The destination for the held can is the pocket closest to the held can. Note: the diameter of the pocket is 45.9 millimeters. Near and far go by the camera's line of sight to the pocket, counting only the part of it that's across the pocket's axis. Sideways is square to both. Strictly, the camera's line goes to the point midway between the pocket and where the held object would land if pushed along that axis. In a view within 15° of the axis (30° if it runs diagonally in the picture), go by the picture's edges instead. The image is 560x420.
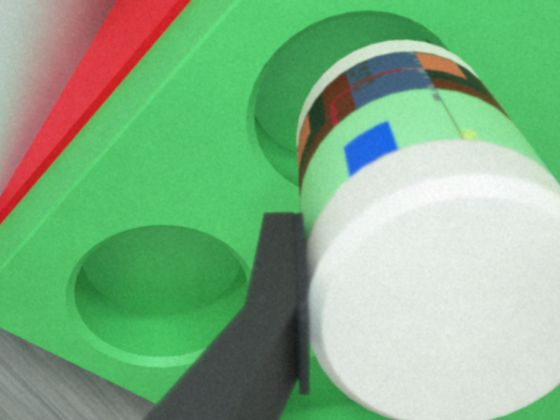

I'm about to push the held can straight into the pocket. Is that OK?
Not yet. Tilt the held can's tail end 2° right and 11° away from the camera, pivoting on its leading end. Shift the held can 6.0 mm left. Then guide it straight in.
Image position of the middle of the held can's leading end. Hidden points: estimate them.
(393,134)
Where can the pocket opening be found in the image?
(355,117)
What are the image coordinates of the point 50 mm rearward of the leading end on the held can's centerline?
(435,252)
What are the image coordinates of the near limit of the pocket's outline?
(316,32)
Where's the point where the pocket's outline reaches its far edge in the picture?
(388,190)
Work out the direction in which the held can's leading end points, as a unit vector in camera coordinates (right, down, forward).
[0.01, -0.49, 0.87]
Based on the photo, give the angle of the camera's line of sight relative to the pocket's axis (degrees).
31°
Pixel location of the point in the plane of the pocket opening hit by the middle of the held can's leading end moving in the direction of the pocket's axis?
(378,104)
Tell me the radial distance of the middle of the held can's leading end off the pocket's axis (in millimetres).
6.0 mm
